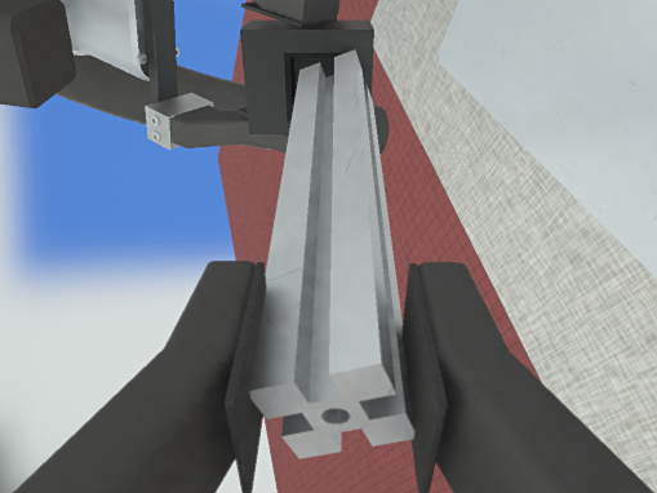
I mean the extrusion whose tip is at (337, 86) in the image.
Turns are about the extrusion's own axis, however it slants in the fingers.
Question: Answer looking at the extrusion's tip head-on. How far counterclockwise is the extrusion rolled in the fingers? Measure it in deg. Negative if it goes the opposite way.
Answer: -20.0
